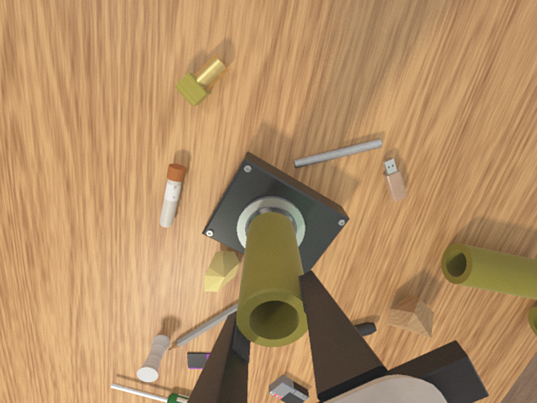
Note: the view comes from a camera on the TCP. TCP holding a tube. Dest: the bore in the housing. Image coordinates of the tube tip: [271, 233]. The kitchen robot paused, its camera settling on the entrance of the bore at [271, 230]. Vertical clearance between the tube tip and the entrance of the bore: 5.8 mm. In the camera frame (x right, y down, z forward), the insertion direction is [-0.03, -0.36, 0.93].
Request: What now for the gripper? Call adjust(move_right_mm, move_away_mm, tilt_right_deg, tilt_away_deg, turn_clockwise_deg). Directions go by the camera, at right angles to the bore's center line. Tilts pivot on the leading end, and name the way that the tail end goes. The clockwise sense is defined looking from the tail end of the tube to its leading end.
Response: adjust(0.1, -0.4, 0, 0, 0)
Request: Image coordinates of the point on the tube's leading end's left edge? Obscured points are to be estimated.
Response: [247, 234]
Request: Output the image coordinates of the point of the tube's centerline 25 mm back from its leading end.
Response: [271, 250]
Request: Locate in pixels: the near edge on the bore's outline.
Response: [270, 208]
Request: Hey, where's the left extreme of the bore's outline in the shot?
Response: [247, 230]
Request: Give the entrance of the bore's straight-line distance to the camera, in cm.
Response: 23.1 cm
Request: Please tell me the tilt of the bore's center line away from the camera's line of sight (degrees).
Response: 28
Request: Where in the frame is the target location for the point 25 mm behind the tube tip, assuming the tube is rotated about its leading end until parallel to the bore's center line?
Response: [271, 250]
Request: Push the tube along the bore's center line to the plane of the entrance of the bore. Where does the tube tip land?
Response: [271, 230]
